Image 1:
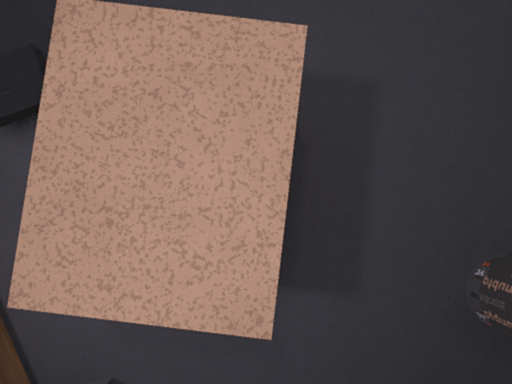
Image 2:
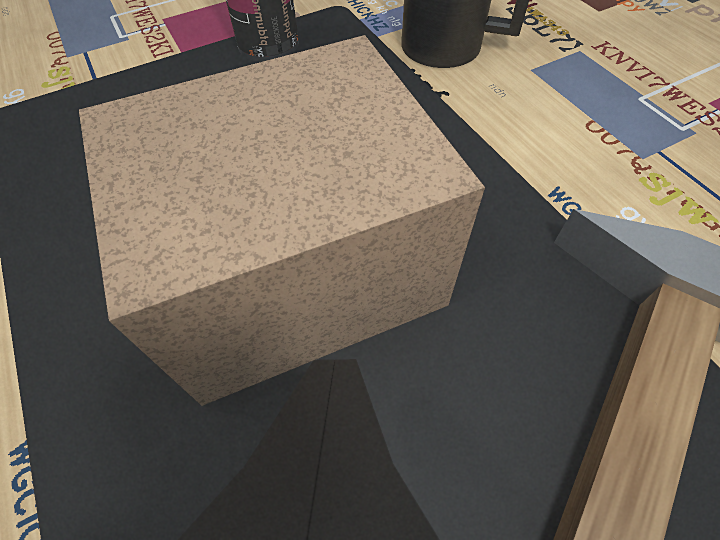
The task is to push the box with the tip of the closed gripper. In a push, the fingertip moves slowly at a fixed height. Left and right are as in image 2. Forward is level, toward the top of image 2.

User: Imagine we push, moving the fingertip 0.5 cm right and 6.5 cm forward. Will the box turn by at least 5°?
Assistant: Yes
